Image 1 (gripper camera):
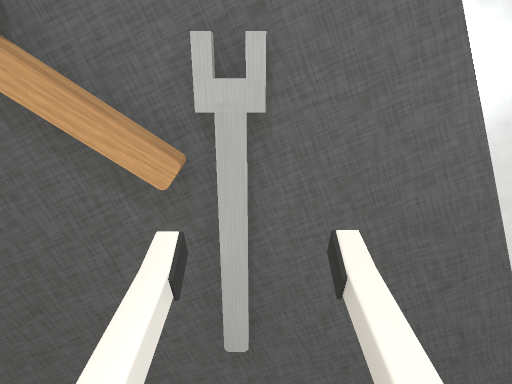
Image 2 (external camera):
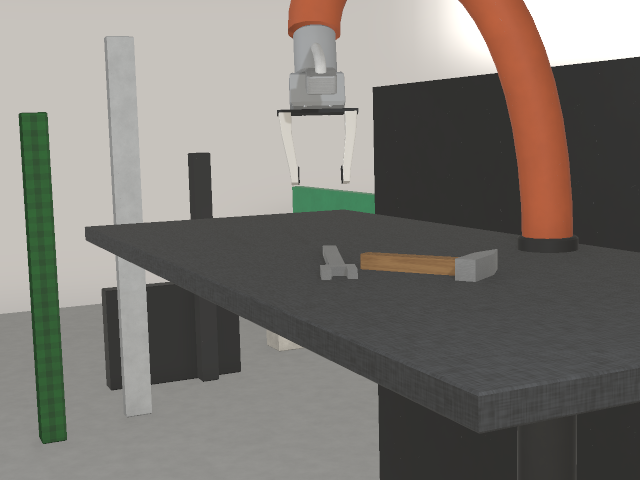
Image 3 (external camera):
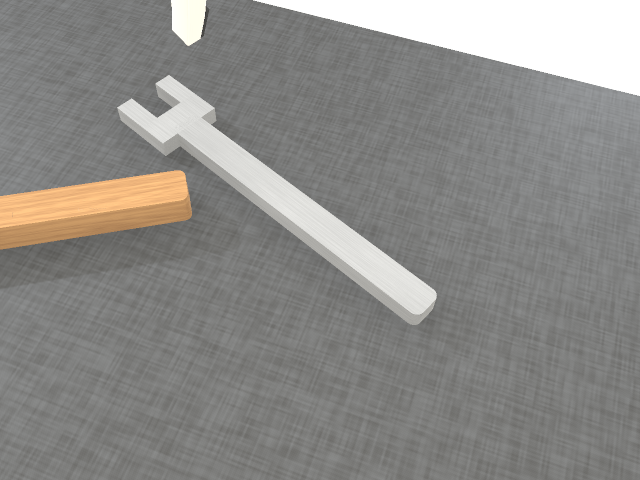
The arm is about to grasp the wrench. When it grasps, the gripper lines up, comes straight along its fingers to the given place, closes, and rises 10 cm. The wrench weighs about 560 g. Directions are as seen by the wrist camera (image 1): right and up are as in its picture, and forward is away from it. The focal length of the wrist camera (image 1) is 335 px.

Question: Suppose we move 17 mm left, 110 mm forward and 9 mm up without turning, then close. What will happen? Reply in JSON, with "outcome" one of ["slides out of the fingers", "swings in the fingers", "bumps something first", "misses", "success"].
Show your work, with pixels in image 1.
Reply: Open fingertips: [194, 206] and [272, 206]
Their height above the table: 10 mm
Way in: clear.
The fingers overlap it by 5 mm from their tips.
Width at the pads: 20 mm
Once gripped, the pads press on it head-on.
Weight: about 560 g
Center of mass: [233, 202]
The pads can hold that.
Answer: {"outcome": "success"}

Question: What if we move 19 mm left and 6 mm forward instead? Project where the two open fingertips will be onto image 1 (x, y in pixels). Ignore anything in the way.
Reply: [144, 240] and [280, 239]

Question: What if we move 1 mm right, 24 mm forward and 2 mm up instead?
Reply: [199, 229] and [319, 228]

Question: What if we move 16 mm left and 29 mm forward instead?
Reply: [165, 233] and [282, 232]

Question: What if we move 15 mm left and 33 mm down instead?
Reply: [148, 325] and [291, 324]

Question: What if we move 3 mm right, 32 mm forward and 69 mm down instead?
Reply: [205, 374] and [319, 373]

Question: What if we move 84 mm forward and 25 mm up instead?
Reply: [213, 184] and [300, 183]

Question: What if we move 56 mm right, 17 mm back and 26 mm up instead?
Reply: [340, 172] and [504, 171]
